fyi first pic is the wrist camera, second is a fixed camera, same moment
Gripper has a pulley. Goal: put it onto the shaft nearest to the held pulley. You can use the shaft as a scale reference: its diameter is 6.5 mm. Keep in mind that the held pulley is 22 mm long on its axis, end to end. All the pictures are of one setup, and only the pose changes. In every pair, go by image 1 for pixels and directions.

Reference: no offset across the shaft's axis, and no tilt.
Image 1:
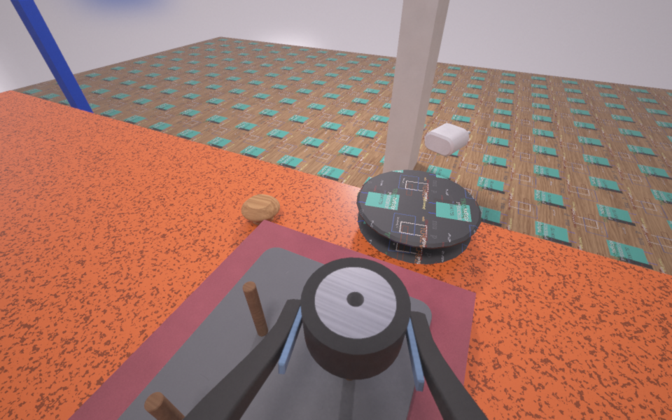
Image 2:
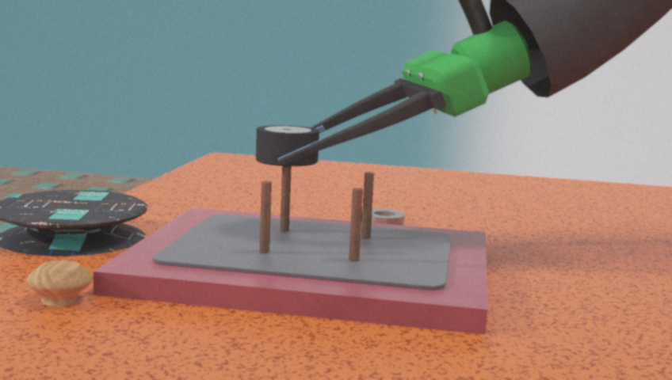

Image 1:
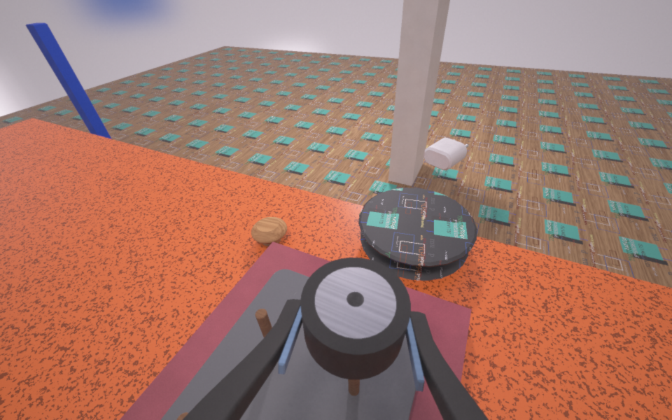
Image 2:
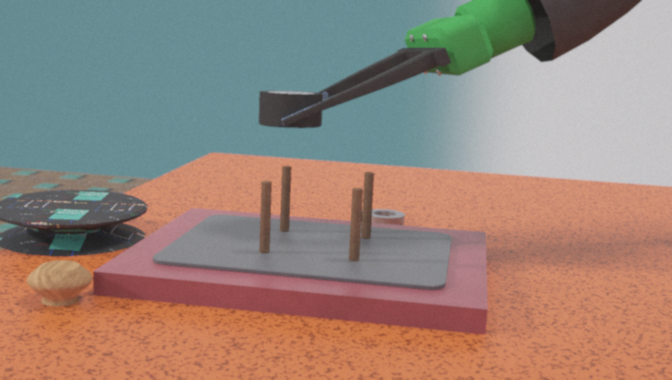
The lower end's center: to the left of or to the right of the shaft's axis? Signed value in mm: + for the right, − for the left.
0
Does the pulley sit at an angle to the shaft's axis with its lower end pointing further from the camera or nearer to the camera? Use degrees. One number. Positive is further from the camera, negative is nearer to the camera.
0.3
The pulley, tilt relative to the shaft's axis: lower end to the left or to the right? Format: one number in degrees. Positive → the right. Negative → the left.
-2.5
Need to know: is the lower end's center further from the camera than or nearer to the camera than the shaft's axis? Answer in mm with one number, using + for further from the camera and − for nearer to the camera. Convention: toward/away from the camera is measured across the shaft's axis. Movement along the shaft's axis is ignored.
-1
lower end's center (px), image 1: x=353, y=328
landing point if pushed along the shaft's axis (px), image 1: x=353, y=357
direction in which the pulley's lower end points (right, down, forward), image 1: [0.00, 0.77, 0.64]

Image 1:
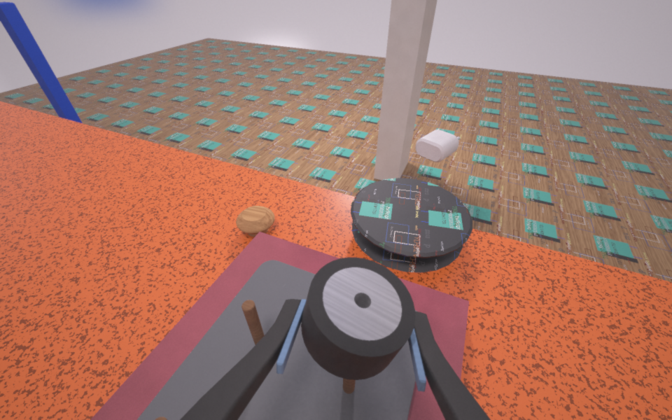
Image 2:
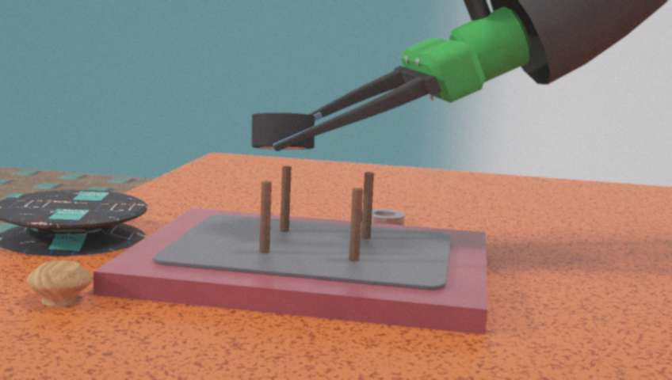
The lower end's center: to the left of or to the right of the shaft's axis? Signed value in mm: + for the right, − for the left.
-1
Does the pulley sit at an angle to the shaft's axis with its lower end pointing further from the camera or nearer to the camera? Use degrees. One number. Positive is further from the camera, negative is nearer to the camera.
0.0
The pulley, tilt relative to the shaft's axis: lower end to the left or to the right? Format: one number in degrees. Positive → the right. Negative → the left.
-11.6
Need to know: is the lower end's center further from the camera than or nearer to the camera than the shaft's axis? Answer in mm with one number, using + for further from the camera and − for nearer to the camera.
3
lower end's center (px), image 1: x=349, y=327
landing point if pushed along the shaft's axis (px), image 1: x=348, y=342
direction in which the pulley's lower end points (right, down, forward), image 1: [-0.20, 0.74, 0.65]

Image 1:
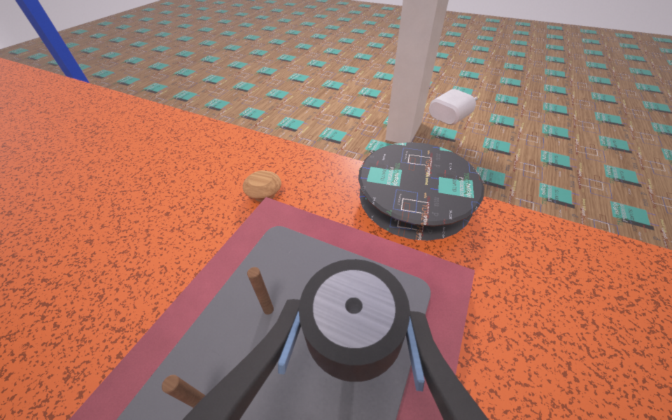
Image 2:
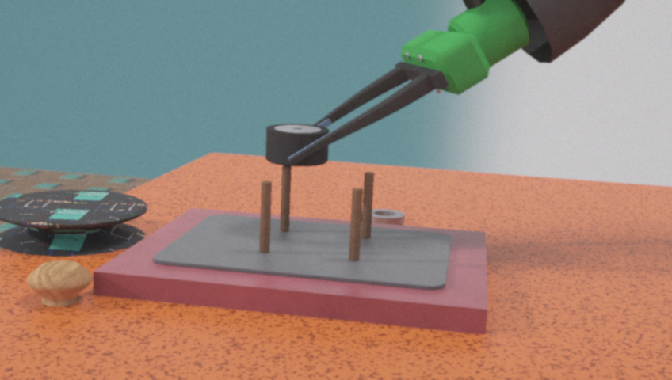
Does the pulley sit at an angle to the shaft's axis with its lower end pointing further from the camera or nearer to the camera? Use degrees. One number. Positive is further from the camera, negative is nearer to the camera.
-0.4
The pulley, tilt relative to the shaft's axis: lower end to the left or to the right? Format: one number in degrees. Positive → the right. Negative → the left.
1.8
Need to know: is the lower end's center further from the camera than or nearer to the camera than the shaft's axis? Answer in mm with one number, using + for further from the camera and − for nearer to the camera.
-7
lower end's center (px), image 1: x=353, y=328
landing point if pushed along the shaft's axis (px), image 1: x=353, y=331
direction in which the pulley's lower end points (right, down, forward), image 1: [0.04, 0.68, 0.73]

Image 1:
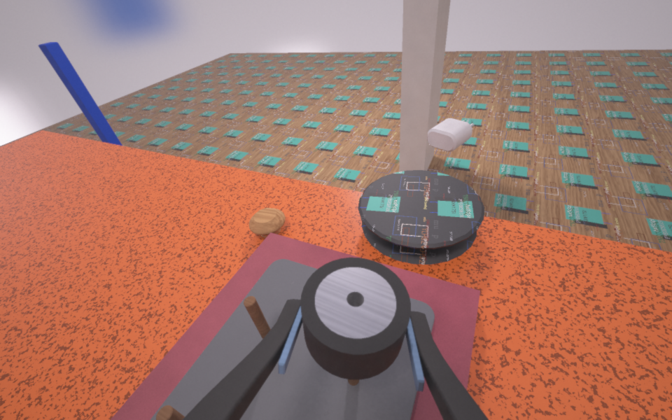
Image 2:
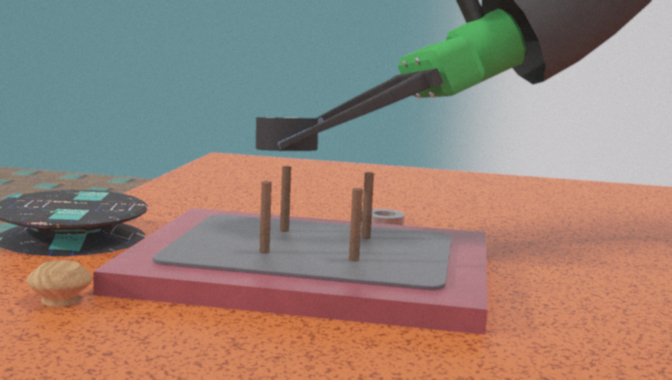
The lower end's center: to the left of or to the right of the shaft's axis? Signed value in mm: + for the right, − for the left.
4
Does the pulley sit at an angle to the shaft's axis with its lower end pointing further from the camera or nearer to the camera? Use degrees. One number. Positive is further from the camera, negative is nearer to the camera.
1.1
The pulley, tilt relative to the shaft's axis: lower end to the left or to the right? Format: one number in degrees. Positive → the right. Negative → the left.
-6.5
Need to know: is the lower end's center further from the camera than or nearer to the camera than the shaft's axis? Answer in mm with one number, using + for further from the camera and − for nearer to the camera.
-1
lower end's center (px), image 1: x=353, y=328
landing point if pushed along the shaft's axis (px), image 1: x=355, y=340
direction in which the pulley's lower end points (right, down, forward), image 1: [0.00, 0.77, 0.64]

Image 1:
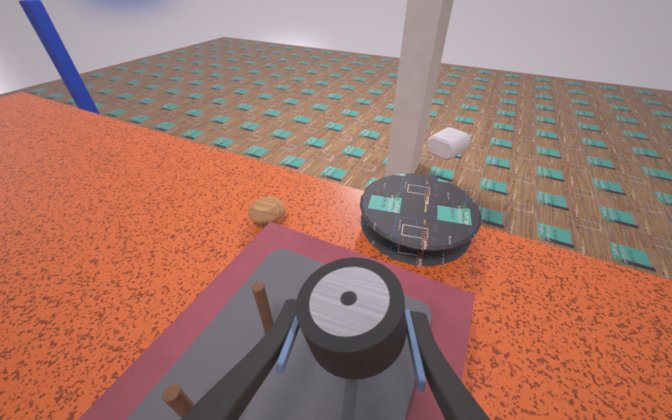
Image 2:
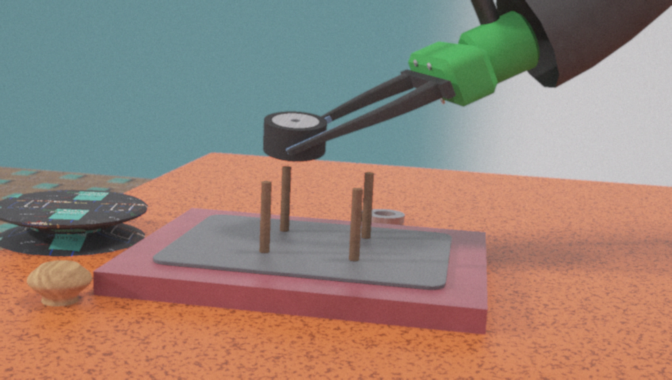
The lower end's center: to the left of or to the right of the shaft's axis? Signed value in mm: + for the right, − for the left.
0
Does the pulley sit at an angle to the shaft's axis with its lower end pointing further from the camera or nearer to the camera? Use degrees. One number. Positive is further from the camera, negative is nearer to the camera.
-0.6
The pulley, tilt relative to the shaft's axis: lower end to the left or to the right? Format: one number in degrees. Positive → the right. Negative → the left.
10.5
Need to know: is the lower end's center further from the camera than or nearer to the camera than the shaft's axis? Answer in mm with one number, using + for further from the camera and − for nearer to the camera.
-5
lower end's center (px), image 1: x=356, y=328
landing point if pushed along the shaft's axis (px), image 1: x=355, y=340
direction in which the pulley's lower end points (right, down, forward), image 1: [0.18, 0.78, 0.61]
